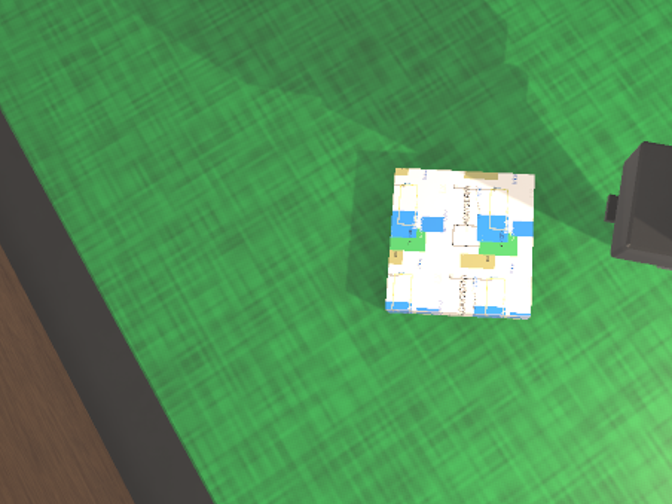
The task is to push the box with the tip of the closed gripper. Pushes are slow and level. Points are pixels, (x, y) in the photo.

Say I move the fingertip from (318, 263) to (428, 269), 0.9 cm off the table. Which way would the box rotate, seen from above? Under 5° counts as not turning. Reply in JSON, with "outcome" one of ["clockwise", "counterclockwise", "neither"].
{"outcome": "counterclockwise"}
